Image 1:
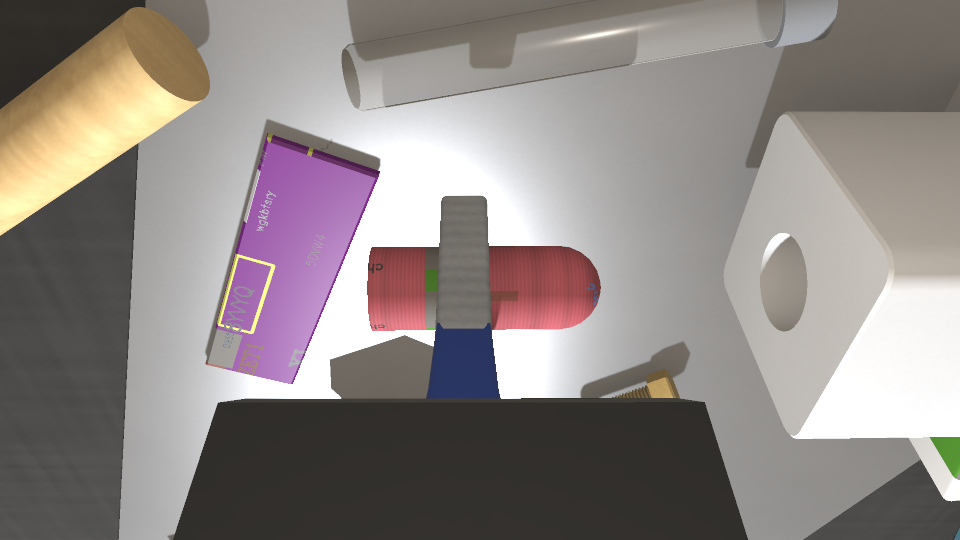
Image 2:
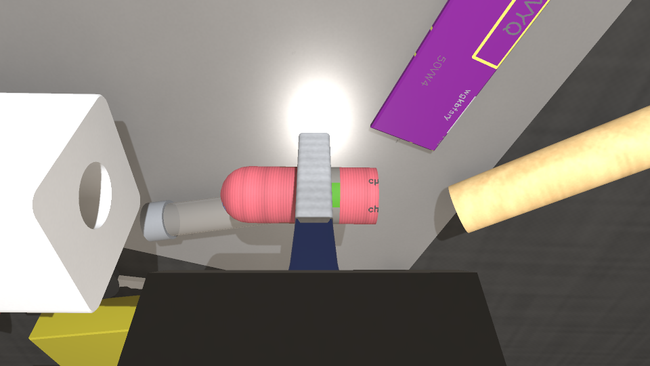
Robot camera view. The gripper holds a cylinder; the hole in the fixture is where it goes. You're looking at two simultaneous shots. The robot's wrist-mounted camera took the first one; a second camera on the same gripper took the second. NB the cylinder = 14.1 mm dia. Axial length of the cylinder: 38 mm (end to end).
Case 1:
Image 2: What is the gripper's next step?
It's lined up and straight, so slide it straight in.
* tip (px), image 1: (599, 287)
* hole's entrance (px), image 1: (781, 282)
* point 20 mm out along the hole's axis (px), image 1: (665, 282)
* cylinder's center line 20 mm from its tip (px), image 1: (481, 288)
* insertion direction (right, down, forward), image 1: [1.00, -0.01, 0.03]
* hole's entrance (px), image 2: (96, 195)
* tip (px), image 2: (221, 194)
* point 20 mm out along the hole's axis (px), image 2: (177, 196)
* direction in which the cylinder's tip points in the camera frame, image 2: [-1.00, -0.01, -0.01]
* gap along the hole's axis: 31.2 mm
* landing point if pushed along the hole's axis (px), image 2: (95, 192)
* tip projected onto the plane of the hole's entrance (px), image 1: (780, 286)
